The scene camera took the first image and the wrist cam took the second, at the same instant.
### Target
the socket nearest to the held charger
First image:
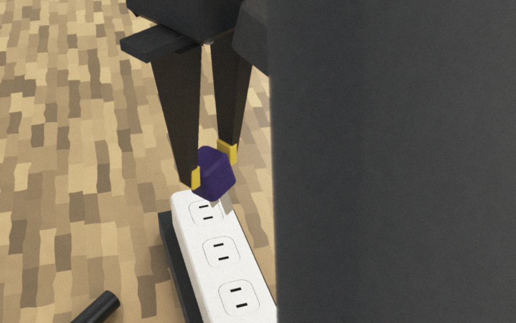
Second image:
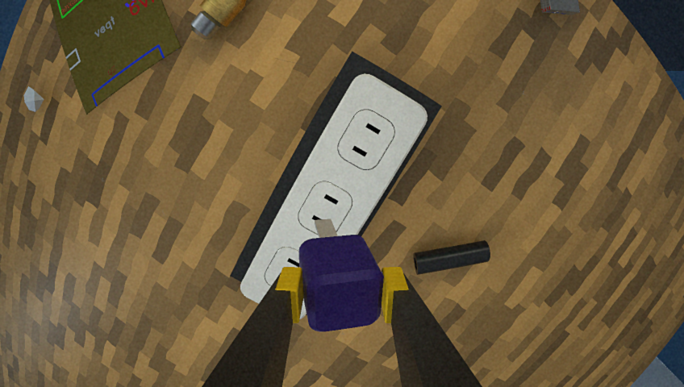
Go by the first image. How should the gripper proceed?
Swing the held charger's tail end 15° right and 3° farther from the camera, pivoting on its tip. Twist it 30° clockwise, as seen from its tail end. Shift the held charger 1.4 mm left and 2.9 mm farther from the camera. Then push it straight in.
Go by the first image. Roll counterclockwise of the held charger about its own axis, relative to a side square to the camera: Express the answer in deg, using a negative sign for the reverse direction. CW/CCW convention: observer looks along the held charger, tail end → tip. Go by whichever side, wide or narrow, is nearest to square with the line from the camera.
31
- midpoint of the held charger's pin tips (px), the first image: (222, 208)
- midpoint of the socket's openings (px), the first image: (221, 251)
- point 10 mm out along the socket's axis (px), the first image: (220, 241)
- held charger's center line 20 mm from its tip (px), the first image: (213, 185)
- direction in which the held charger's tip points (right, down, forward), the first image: [0.23, 0.73, 0.64]
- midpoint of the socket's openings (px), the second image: (324, 209)
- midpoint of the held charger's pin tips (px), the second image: (322, 235)
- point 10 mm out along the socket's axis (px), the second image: (324, 216)
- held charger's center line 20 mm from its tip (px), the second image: (332, 264)
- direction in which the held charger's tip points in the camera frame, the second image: [-0.21, -0.39, 0.89]
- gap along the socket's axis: 41.8 mm
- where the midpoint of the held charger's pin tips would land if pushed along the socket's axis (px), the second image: (326, 204)
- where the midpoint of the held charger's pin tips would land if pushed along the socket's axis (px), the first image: (223, 254)
